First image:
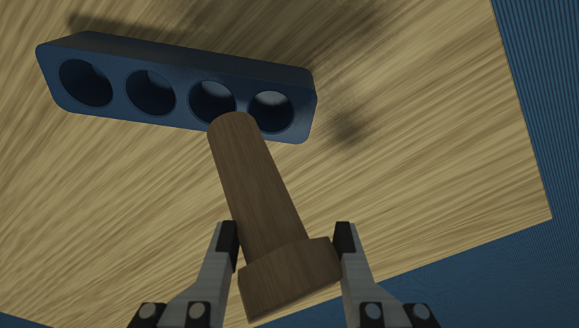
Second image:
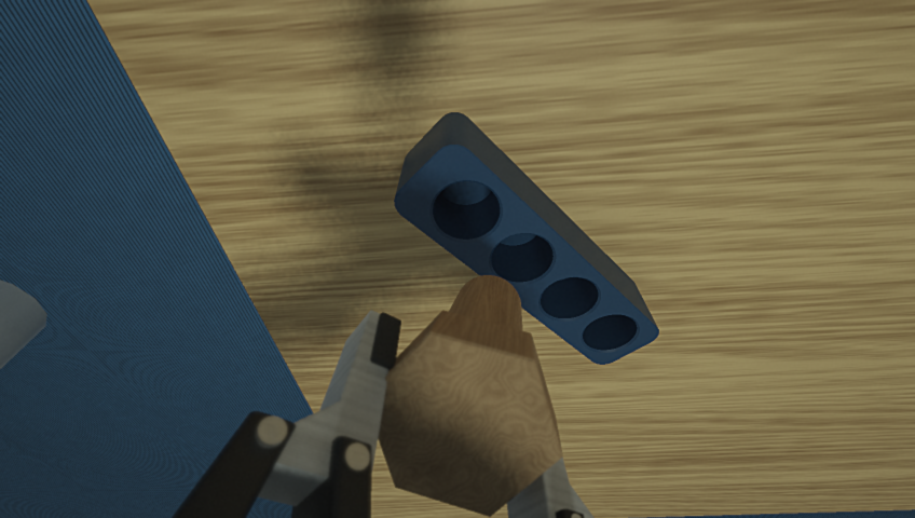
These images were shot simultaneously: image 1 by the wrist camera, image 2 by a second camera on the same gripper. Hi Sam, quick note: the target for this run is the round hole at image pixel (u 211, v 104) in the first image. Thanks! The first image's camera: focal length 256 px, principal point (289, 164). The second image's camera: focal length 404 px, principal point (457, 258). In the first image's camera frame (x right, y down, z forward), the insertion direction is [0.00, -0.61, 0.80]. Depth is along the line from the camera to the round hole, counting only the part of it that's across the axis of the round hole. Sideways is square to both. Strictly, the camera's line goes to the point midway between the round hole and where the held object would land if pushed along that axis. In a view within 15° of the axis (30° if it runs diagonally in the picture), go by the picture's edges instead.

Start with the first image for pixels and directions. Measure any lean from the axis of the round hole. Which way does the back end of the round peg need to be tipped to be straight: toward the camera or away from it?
The back end needs to be tipped toward the camera.
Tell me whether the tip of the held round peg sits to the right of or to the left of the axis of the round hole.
Right
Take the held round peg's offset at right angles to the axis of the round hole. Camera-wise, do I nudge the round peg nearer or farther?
farther
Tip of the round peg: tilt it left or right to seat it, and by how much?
Right by 29.3°
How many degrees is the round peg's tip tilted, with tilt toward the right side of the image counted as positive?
-29.3°
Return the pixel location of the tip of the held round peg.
(232, 130)
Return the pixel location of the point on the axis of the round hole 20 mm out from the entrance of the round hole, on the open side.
(204, 117)
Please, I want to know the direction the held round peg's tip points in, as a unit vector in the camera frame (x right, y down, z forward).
[-0.38, -0.78, 0.50]
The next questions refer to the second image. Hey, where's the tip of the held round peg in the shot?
(488, 307)
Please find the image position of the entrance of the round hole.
(522, 260)
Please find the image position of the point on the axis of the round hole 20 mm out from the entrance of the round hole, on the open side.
(527, 284)
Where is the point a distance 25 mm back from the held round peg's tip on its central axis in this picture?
(484, 325)
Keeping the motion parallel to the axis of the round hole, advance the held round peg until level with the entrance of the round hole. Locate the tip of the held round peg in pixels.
(483, 246)
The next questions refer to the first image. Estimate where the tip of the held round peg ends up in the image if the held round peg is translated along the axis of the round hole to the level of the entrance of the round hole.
(243, 98)
